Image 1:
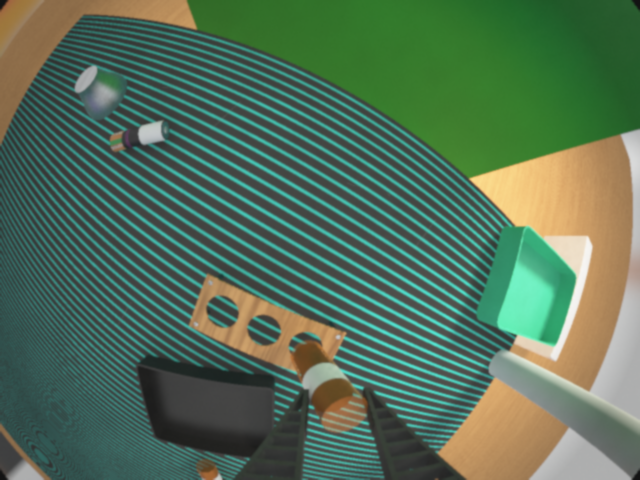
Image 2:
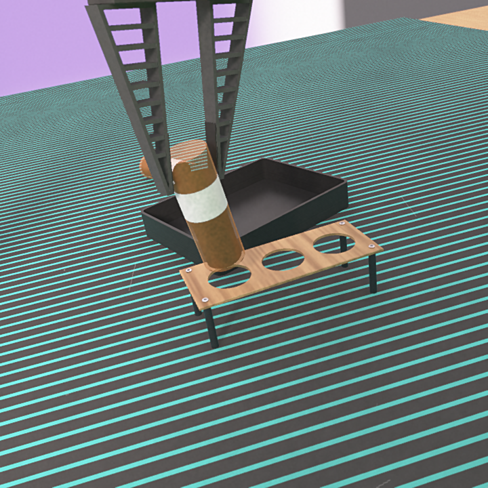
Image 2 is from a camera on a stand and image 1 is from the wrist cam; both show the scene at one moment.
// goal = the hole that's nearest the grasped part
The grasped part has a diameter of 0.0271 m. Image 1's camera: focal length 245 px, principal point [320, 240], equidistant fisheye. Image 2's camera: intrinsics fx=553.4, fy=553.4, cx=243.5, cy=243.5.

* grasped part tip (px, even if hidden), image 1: [306, 354]
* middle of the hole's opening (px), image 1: [305, 346]
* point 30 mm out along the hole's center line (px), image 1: [308, 363]
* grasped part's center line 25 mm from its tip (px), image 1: [316, 369]
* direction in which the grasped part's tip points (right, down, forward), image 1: [-0.31, -0.02, 0.95]
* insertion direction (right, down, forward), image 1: [-0.13, -0.01, 0.99]
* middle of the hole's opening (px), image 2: [229, 276]
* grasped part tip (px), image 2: [225, 259]
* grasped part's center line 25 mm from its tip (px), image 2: [213, 227]
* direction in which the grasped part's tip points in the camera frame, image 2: [0.28, 0.78, 0.56]
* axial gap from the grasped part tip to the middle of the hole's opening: 12.5 mm
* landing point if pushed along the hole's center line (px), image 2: [228, 275]
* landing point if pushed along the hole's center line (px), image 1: [305, 348]
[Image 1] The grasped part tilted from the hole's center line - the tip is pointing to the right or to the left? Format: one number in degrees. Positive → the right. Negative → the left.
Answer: -10
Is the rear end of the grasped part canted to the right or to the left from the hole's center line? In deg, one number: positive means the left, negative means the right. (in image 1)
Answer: -10
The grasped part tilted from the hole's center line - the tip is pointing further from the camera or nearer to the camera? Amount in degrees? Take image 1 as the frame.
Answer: 2° nearer
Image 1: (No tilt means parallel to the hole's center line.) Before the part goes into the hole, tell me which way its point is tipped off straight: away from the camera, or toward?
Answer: Toward
